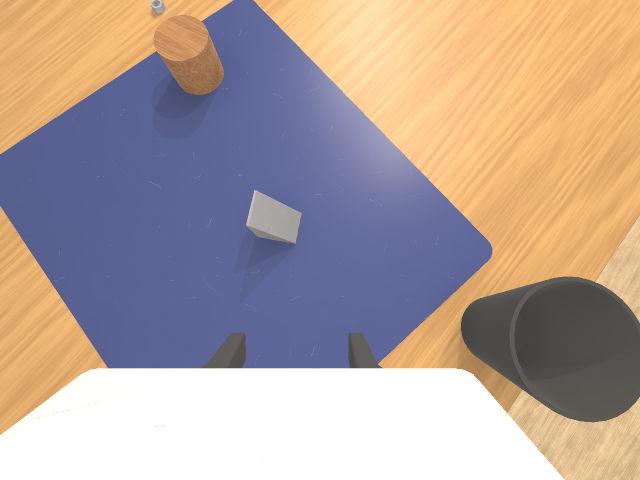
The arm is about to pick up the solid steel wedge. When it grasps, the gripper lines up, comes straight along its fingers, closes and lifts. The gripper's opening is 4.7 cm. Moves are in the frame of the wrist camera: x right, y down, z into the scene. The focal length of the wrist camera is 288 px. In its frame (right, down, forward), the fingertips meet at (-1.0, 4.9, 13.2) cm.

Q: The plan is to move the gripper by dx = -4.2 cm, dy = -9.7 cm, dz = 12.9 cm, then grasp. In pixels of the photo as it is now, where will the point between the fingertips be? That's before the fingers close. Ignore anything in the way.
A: (261, 186)

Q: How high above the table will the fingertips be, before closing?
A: 3.7 cm

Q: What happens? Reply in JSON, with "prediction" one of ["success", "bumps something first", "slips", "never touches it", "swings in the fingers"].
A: {"prediction": "slips"}

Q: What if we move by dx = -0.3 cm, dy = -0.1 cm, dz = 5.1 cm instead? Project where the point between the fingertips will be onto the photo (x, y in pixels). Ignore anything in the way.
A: (299, 314)

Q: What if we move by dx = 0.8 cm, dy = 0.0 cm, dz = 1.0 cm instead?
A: (314, 339)

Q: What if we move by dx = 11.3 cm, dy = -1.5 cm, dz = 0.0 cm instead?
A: (543, 314)

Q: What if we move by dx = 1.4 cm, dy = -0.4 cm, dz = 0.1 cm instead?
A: (327, 336)

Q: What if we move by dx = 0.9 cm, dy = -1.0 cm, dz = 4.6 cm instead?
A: (318, 302)

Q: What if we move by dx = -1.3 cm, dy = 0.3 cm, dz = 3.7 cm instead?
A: (280, 328)

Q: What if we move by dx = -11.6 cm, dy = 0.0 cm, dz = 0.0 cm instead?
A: (43, 346)

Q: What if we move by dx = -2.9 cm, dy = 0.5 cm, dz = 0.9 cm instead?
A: (239, 350)
